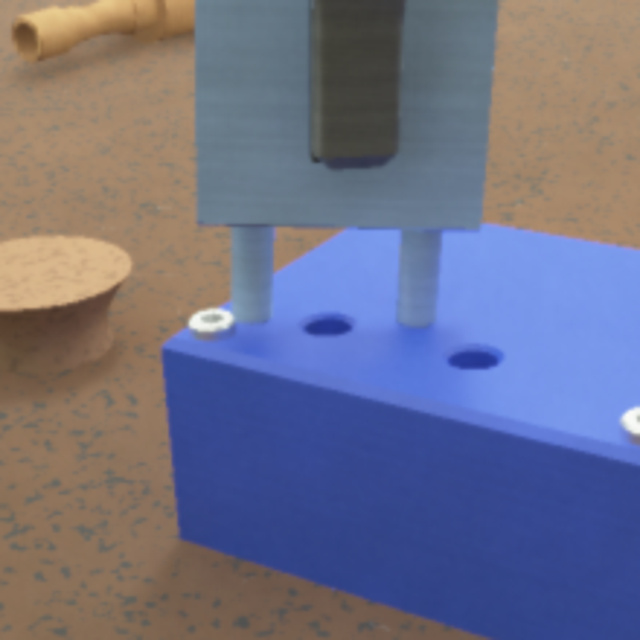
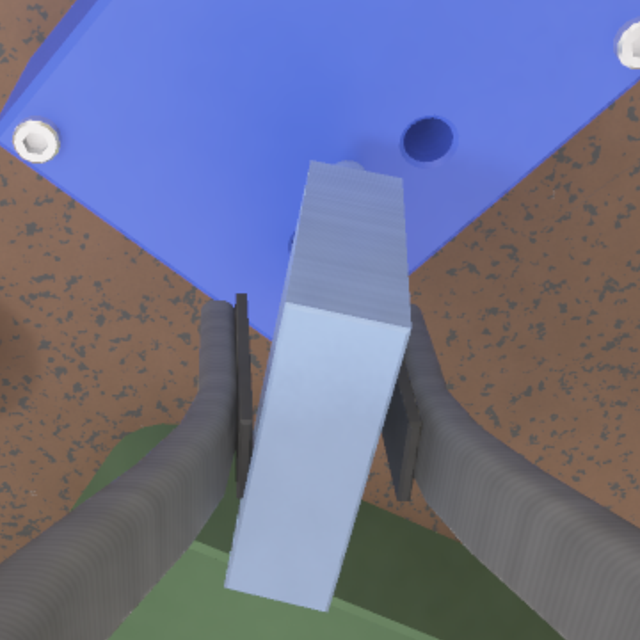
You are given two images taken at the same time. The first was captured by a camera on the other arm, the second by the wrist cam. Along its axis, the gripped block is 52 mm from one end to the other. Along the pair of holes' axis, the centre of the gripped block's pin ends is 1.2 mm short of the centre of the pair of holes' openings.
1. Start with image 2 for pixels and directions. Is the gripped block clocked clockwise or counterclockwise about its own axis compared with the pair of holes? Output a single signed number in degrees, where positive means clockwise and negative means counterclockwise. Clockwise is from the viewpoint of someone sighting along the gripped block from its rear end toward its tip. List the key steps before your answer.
Across its tip, its midline runs from x=312, y=243 to x=349, y=251
Matched to the pair of holes, that would run from x=317, y=235 to x=344, y=259
So it's rolled about 33° counterclockwise
Final answer: -33
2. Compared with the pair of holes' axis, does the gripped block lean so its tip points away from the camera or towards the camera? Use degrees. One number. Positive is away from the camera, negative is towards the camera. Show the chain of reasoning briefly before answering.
Tip at x=331, y=247
50 mm back along its center line: x=309, y=461
If it were straight, that would be at x=373, y=495
The difference has a component of 38.9 px towards the camera
At about 6.91 px/mm, that's 38.9 / 6.91 = 5.6 mm
Its rear end leans asin(5.6 / 50) = 6° that way, so its tip points away from the camera
Final answer: 6
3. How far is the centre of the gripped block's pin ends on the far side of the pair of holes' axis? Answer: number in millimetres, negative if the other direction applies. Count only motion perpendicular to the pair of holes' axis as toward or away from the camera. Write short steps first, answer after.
Image 2: tip at x=331, y=247, pair of holes at x=370, y=196
Image 1: tip at x=333, y=322, pair of holes at x=398, y=340
Let g be the gap along the axis, d the offset away from image 2's camera, and s the offset to the right in image 2
s ≈ -7.3 mm
In image 2 it looks 6.0 mm out along the axis: 0.49 g + 0.87 d + 0.05 s = 6.0
In image 1 it looks 2.6 mm out along the axis: 0.91 g - 0.18 d - 0.37 s = 2.6
Solving: g = 1.2 mm, d = 6.6 mm
Final answer: 6.6
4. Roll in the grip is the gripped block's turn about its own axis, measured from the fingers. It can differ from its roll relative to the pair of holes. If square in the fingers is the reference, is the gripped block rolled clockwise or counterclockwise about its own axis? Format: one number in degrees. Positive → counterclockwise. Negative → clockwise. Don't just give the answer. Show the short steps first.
Across its tip, its midline runs from x=312, y=243 to x=349, y=251
Square in the fingers, that would run from x=312, y=245 to x=350, y=248
So it's rolled about 8° clockwise
Final answer: -8
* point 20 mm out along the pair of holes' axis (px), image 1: x=399, y=200
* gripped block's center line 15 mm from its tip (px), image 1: x=337, y=215
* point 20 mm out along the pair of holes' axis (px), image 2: x=389, y=269
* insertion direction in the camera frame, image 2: [0.03, -0.51, 0.86]
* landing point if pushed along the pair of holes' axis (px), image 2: x=330, y=243
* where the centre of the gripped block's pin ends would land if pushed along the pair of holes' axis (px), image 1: x=334, y=330
